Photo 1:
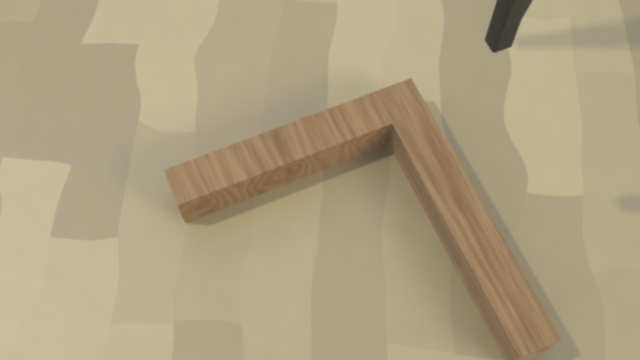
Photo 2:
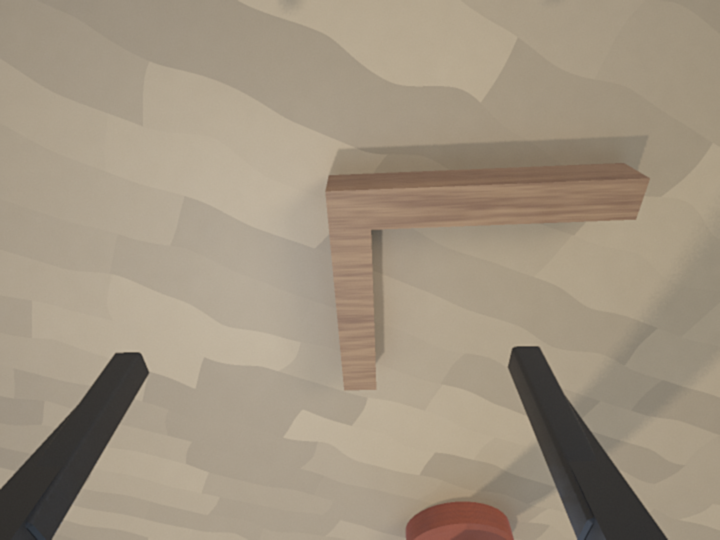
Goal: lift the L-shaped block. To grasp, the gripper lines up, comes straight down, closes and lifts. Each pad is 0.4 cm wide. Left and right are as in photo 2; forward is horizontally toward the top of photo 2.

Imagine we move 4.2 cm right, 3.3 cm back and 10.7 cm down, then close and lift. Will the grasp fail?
Yes.

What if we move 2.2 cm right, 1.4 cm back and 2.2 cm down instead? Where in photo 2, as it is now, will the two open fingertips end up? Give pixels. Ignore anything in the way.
(266, 343) and (551, 338)

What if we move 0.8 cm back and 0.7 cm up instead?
(143, 408) and (511, 404)

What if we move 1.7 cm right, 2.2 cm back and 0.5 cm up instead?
(228, 440) and (564, 436)

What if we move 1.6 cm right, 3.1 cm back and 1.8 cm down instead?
(250, 393) and (522, 389)

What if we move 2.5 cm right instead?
(252, 362) and (616, 357)

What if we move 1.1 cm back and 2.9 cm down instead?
(199, 319) and (472, 315)
